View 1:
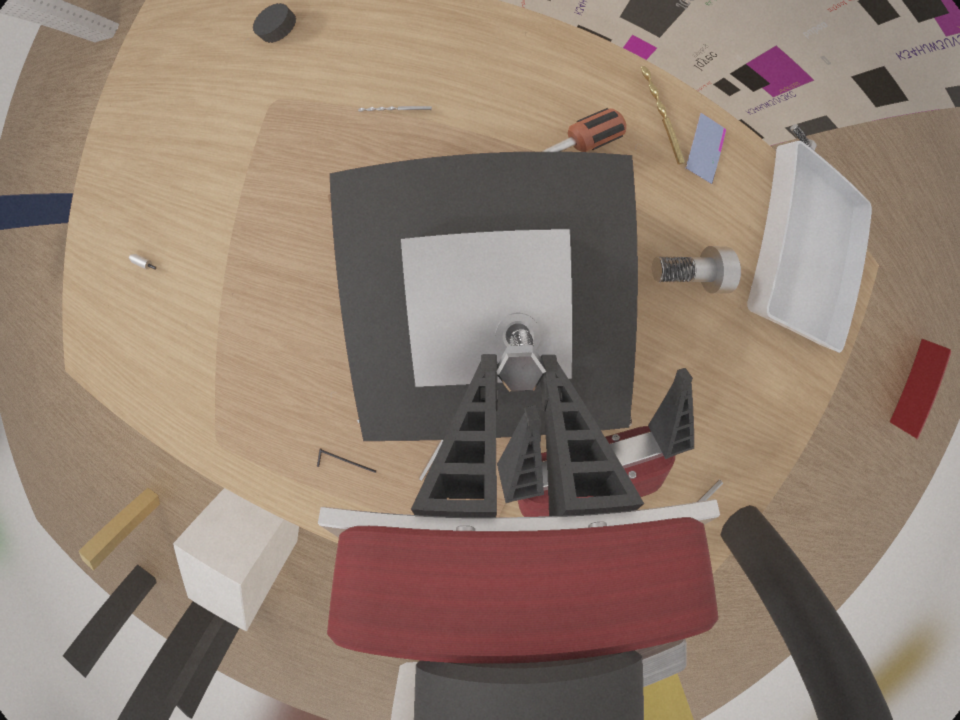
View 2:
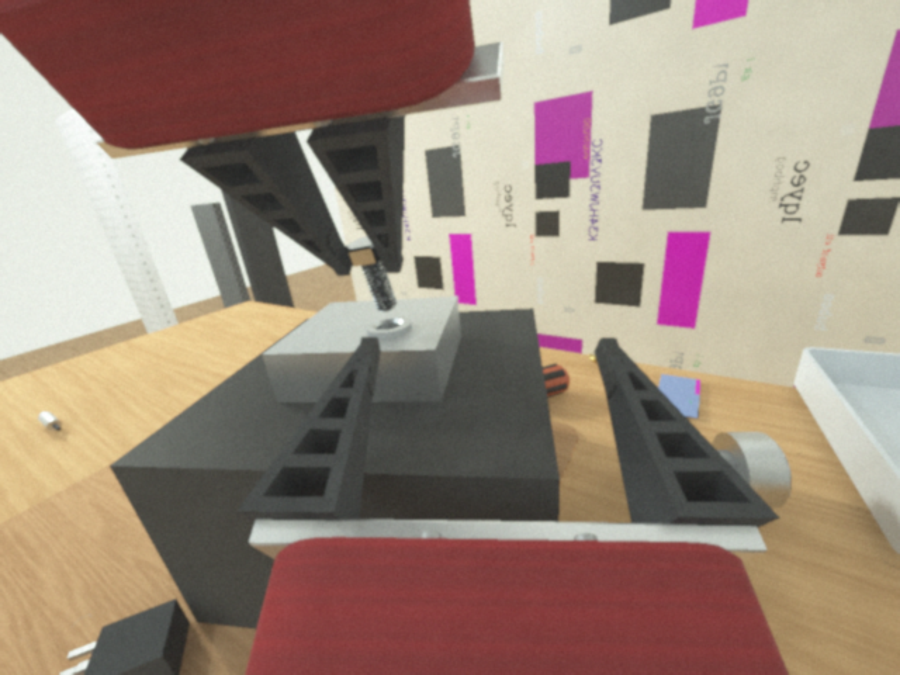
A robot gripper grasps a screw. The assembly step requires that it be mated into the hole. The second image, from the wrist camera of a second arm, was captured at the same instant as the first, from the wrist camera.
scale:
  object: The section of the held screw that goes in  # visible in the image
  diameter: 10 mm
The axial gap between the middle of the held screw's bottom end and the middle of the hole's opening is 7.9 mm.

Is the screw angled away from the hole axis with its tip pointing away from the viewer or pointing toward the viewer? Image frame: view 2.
away
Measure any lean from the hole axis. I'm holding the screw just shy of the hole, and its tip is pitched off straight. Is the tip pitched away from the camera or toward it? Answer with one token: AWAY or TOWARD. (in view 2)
AWAY
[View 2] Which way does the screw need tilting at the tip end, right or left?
Left
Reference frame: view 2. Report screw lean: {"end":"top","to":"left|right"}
{"end":"top","to":"left"}
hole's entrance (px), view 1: [518, 336]
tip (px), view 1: [521, 339]
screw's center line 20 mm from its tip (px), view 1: [521, 360]
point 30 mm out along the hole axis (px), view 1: [524, 354]
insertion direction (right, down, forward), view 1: [0.02, -0.29, 0.96]
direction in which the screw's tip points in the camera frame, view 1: [0.11, -0.45, 0.89]
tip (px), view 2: [387, 307]
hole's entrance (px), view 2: [388, 324]
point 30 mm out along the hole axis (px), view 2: [376, 257]
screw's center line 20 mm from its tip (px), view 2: [372, 265]
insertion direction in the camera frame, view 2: [0.10, 0.91, 0.40]
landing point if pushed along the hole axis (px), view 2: [390, 323]
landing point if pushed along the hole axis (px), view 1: [519, 335]
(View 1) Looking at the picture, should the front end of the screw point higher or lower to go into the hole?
lower
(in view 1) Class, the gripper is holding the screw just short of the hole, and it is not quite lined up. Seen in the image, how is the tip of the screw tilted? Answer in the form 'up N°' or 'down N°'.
up 10.2°
